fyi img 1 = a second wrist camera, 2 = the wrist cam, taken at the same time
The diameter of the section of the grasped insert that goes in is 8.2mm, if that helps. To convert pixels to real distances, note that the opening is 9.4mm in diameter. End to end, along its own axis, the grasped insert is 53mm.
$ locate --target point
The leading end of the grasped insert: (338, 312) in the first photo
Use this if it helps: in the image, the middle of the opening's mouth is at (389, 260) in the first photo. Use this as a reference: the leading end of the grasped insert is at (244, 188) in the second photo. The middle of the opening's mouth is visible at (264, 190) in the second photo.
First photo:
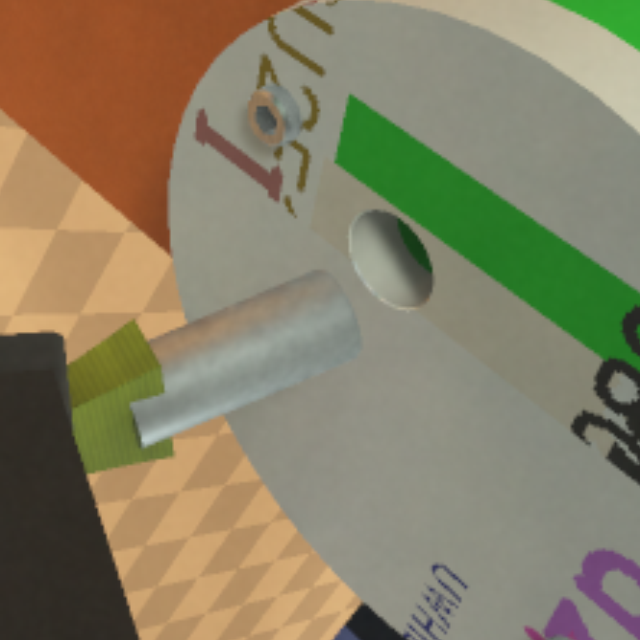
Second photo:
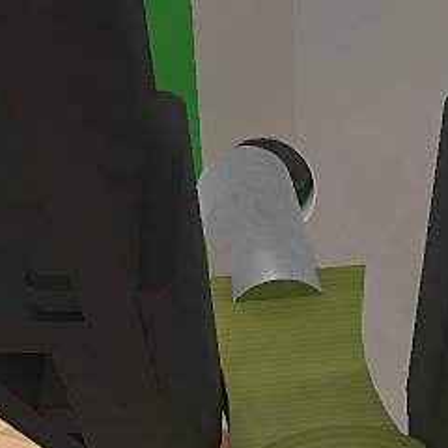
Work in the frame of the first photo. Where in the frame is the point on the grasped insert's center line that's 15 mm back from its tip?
(171, 383)

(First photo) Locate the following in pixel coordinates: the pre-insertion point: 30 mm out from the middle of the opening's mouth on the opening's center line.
(113, 422)

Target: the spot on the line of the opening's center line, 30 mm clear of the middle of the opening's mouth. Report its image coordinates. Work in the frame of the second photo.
(247, 309)

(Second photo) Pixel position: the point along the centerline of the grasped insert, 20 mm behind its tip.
(279, 329)

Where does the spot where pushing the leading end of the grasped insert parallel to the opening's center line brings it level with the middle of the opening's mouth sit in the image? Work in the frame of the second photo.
(249, 161)

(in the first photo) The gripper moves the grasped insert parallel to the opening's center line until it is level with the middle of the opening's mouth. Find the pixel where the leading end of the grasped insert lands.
(415, 267)

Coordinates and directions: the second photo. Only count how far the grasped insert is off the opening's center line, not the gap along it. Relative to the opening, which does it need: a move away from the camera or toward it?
away

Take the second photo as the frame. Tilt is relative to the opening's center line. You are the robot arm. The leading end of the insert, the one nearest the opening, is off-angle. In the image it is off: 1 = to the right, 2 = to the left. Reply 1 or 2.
2

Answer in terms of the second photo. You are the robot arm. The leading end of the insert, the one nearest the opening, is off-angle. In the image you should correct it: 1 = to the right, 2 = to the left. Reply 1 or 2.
1

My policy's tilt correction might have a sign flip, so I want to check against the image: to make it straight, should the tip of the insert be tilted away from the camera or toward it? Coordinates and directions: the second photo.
The tip should be tilted away from the camera.

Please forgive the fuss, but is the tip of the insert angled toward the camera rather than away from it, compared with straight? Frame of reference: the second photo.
Yes

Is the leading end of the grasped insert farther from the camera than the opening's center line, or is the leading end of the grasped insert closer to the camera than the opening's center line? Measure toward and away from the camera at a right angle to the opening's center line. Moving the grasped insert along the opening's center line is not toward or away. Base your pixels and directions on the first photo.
closer
